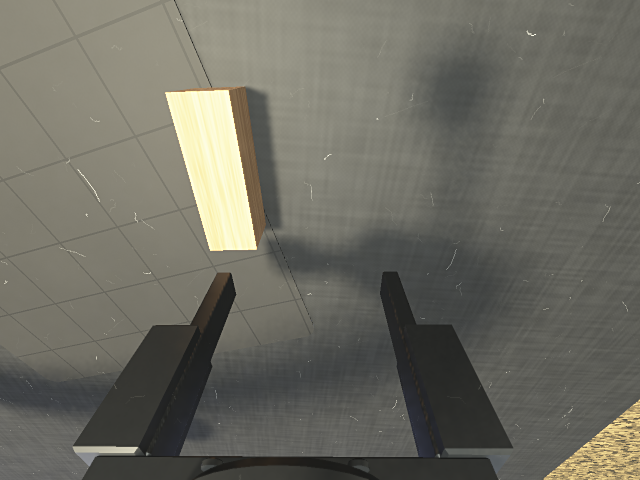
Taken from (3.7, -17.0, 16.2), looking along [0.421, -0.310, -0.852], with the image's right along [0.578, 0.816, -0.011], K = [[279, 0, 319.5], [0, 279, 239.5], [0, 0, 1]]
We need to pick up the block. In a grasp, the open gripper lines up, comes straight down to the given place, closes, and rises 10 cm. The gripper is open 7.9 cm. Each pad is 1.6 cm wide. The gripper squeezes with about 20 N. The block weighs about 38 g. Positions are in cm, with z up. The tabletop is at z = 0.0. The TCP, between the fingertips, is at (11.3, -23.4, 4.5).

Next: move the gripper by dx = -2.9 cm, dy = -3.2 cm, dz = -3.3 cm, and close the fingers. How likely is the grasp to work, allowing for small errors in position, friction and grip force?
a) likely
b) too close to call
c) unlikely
b

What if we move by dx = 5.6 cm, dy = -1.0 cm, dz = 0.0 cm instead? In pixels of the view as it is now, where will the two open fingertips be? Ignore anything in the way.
(285, 345) and (409, 345)

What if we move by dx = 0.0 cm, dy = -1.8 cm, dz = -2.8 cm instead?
(226, 266) and (348, 265)

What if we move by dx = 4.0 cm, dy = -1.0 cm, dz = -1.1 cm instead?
(271, 316) and (394, 316)

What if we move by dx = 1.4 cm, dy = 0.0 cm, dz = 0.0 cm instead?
(252, 298) and (393, 297)

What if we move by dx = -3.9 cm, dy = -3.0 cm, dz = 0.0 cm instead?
(139, 259) and (291, 258)

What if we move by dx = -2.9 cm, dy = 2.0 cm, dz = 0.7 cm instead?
(217, 233) and (391, 232)

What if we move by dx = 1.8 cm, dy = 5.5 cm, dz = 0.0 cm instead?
(338, 257) and (495, 256)

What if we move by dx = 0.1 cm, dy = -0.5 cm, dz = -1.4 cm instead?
(236, 271) and (369, 270)
